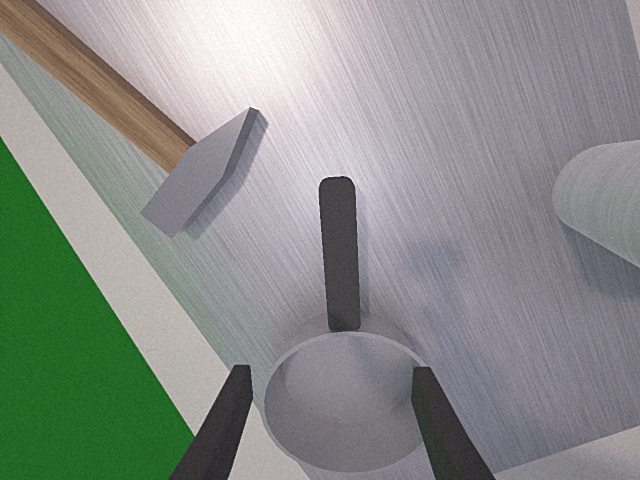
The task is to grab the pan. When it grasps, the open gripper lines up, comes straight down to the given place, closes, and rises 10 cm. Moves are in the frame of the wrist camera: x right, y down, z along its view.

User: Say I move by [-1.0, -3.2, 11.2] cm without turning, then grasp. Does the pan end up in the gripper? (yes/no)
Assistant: no
